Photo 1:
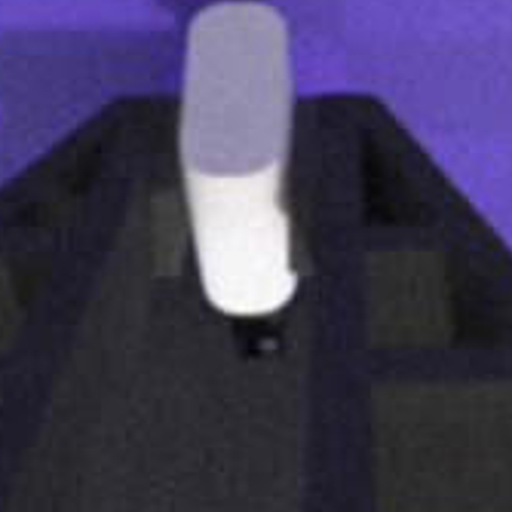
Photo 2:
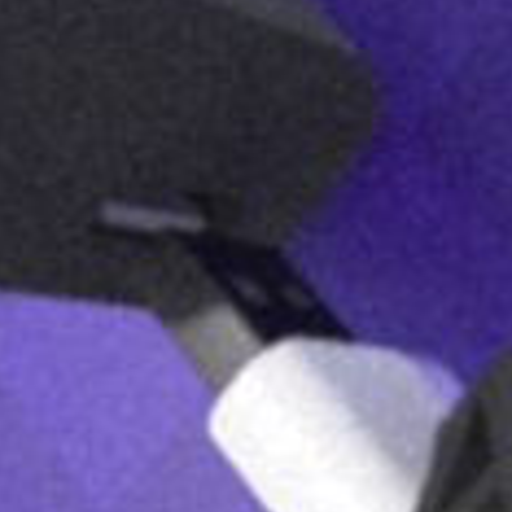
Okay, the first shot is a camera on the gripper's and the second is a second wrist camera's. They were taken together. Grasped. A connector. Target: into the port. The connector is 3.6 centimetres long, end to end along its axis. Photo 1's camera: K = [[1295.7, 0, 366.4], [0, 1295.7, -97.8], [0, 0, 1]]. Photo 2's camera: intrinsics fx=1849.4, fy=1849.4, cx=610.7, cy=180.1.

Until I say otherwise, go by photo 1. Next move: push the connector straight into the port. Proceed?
Yes. It's lined up and straight, so push it straight in.

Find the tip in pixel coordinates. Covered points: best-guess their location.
(259, 282)

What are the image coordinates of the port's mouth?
(260, 298)

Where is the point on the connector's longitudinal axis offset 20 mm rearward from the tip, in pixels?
(247, 185)

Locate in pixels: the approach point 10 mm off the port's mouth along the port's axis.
(255, 255)

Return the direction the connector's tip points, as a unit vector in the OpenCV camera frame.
[-0.01, 0.64, 0.77]

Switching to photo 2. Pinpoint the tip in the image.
(201, 258)

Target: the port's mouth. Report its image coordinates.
(169, 218)

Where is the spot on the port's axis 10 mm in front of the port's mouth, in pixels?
(255, 324)

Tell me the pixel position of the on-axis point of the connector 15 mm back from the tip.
(336, 423)

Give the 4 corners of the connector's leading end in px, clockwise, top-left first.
(162, 221), (276, 243), (236, 292), (118, 275)

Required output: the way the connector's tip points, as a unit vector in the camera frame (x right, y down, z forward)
[-0.64, -0.65, 0.41]

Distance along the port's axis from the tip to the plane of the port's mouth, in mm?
3.8 mm

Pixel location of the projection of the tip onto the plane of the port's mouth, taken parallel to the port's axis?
(169, 219)

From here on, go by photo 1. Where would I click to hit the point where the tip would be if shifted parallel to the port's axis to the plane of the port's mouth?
(261, 298)
